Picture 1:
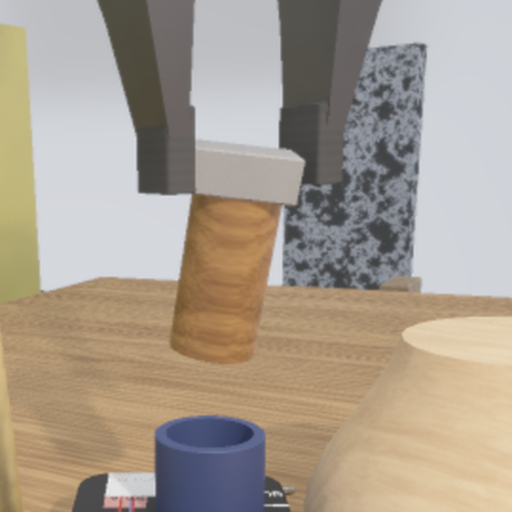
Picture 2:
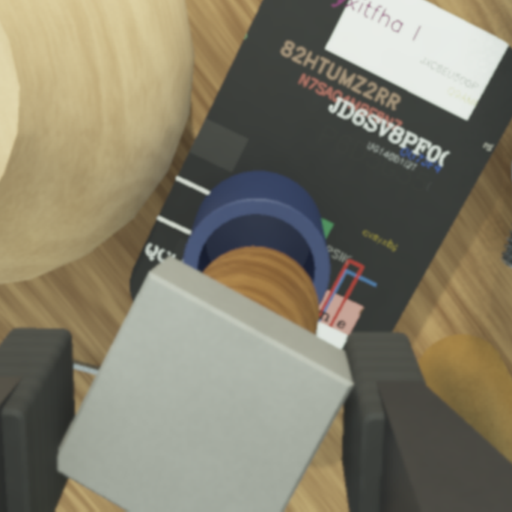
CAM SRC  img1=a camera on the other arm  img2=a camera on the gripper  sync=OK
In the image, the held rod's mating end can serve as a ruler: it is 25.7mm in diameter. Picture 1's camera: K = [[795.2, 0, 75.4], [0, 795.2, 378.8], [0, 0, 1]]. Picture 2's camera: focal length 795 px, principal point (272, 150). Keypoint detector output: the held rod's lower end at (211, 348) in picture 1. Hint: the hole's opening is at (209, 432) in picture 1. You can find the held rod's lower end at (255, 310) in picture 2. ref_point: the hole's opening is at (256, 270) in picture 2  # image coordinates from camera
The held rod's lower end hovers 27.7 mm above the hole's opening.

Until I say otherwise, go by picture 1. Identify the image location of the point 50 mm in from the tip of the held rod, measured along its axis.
(239, 182)

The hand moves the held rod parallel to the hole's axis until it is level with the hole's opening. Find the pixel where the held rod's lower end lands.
(211, 434)

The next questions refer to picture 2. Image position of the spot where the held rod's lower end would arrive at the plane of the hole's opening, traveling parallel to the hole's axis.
(257, 263)

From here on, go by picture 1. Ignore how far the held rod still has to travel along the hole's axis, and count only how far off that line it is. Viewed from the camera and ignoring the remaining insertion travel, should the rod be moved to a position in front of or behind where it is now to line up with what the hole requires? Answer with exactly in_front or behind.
behind

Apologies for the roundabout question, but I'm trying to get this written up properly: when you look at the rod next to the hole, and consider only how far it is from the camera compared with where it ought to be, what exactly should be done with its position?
Move it farther from the camera

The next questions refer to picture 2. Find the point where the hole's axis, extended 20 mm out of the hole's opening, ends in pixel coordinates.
(254, 303)

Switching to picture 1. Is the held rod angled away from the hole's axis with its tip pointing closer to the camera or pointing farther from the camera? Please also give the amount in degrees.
farther, 5°

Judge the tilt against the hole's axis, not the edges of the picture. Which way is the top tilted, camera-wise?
Toward the camera.

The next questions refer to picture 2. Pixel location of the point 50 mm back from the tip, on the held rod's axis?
(210, 400)

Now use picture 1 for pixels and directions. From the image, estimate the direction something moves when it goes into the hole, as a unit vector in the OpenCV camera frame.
[0.05, 0.96, 0.27]

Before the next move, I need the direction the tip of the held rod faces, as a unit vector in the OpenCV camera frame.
[-0.10, 0.92, 0.37]

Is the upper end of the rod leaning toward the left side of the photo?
No

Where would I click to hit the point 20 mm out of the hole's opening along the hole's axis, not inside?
(209, 371)

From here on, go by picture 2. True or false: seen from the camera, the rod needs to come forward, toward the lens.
False

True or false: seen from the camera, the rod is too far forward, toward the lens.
True
